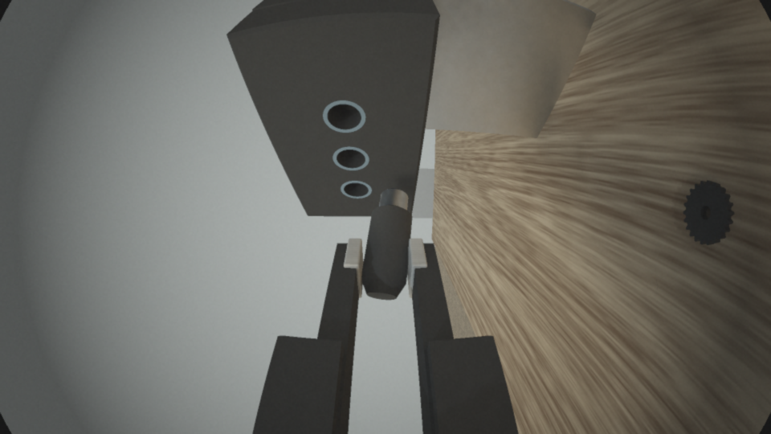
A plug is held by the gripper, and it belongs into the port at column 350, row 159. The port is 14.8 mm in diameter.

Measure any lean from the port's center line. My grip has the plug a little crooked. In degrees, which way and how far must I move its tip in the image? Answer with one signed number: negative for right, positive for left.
6°
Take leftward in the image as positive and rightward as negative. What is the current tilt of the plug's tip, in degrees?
-6°
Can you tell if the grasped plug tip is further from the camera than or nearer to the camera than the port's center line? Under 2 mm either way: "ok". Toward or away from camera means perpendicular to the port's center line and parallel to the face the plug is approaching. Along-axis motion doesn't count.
further
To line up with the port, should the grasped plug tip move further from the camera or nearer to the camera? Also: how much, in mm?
14 mm nearer
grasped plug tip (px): x=394, y=193
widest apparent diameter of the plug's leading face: 19 px
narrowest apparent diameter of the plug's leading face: 11 px
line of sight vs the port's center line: 50°
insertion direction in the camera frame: [0.01, -0.88, 0.47]
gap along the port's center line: 10 mm
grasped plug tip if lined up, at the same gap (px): x=349, y=175
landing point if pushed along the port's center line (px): x=394, y=178
